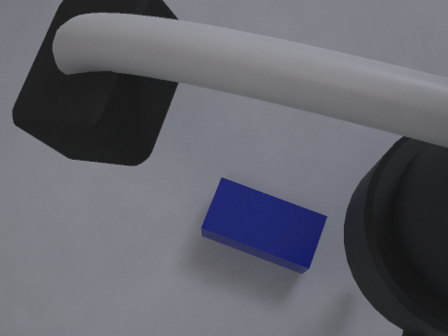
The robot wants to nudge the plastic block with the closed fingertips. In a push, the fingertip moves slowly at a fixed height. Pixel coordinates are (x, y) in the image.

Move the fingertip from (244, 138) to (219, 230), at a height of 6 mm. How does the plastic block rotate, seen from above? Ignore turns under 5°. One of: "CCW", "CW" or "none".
CCW
